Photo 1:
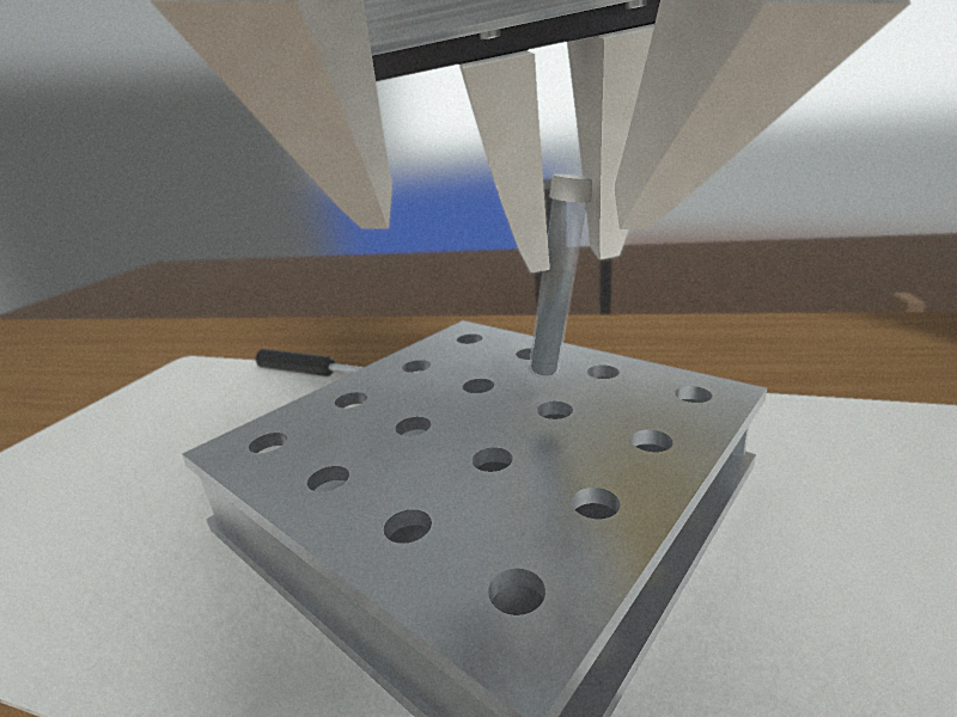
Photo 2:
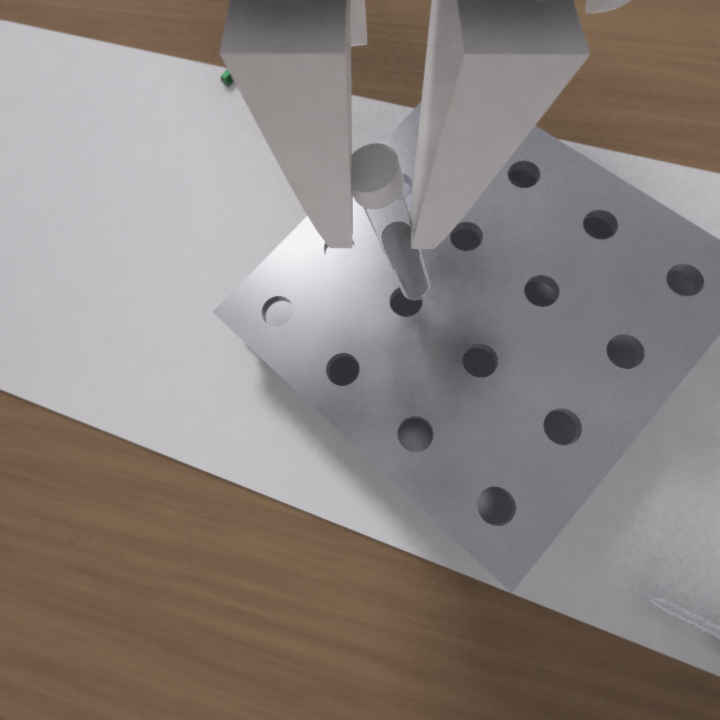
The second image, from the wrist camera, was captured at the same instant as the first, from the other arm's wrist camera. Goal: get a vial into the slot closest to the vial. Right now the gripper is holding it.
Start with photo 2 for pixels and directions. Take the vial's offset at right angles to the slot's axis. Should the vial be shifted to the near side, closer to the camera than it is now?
No
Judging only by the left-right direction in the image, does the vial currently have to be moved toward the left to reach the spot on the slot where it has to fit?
Yes
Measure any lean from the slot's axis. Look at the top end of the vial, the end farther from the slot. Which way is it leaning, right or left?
Left
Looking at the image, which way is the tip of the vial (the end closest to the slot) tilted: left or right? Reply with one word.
right
